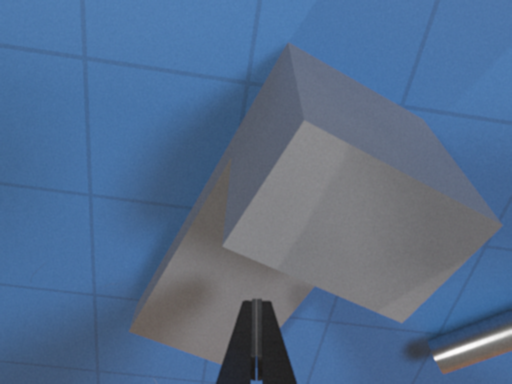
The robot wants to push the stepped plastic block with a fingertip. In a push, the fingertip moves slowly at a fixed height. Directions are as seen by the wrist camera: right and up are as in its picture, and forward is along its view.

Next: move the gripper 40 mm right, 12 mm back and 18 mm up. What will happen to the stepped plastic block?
It slides, and turns counterclockwise by about 10° (seen from above).

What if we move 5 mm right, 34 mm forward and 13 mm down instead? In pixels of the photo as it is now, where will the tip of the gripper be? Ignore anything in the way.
[270, 321]

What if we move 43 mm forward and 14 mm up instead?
[256, 249]

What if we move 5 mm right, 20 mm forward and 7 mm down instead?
[269, 314]

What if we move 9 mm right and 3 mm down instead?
[284, 319]
